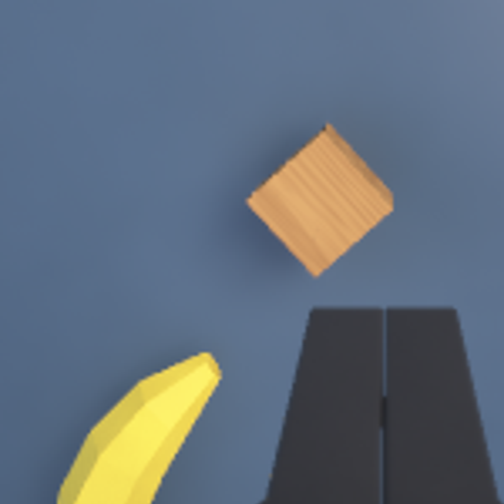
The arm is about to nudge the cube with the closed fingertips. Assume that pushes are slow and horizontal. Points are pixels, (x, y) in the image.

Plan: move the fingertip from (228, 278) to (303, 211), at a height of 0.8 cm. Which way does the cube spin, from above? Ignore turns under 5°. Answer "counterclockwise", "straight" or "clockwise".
straight
